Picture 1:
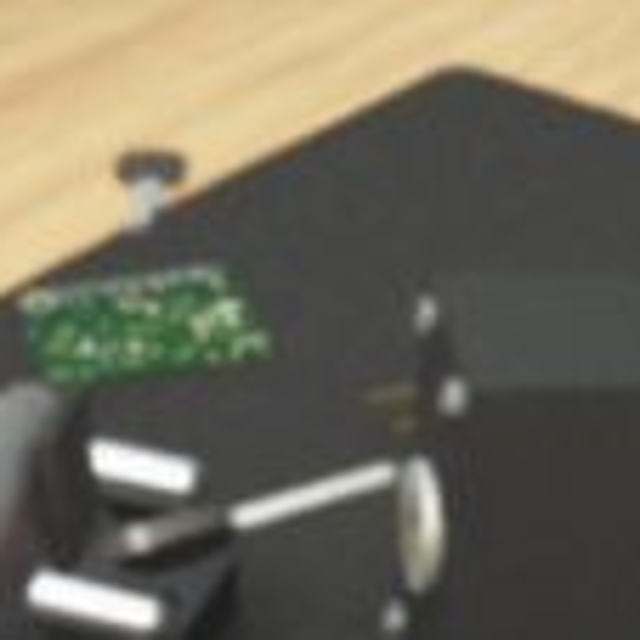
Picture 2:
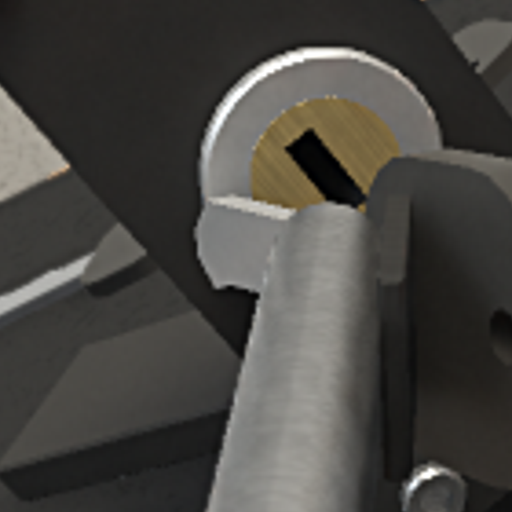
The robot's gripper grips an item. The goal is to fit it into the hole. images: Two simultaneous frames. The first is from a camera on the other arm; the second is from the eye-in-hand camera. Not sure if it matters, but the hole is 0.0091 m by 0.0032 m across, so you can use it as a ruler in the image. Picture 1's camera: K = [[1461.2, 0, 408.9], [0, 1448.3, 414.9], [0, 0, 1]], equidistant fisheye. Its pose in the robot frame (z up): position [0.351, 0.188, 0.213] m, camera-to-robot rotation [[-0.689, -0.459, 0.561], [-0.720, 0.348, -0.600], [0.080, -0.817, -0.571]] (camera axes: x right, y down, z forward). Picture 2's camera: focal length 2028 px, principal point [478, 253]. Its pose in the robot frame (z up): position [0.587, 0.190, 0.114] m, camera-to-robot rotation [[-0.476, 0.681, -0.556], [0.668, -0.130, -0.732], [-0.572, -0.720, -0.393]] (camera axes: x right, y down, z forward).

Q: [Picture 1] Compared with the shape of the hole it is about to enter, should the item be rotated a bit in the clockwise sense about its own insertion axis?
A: No

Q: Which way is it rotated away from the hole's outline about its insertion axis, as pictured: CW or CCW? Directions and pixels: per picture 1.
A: CW

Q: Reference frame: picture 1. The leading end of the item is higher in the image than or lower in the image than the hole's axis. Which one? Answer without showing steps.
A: Higher

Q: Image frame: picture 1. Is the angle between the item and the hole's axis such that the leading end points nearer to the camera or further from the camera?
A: Further

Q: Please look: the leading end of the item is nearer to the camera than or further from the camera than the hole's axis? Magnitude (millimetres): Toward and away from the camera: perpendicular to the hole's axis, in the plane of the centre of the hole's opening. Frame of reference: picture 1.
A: Further, 8.0 mm

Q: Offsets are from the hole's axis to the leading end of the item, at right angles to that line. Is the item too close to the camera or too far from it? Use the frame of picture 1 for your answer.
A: Too far

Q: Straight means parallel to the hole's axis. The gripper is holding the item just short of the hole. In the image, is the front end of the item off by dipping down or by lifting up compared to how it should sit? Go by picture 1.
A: up

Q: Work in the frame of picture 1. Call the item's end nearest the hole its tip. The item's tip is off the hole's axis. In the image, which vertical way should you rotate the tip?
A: Down
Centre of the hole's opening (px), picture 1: [412, 527]
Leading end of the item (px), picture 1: [398, 474]
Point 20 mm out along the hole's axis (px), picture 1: [297, 532]
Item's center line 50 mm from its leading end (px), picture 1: [133, 556]
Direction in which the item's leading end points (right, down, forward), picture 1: [0.89, -0.27, 0.36]
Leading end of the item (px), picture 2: [210, 240]
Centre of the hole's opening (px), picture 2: [326, 174]
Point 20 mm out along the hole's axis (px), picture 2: [377, 231]
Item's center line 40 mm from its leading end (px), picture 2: [441, 307]
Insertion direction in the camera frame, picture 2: [-0.28, -0.28, 0.92]
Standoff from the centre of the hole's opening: 0.7 mm
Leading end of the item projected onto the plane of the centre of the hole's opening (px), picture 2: [208, 238]
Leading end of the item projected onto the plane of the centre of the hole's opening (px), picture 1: [402, 474]

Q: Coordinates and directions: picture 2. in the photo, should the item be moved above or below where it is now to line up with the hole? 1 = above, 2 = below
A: 1

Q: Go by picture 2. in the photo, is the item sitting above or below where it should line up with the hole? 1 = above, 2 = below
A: 2
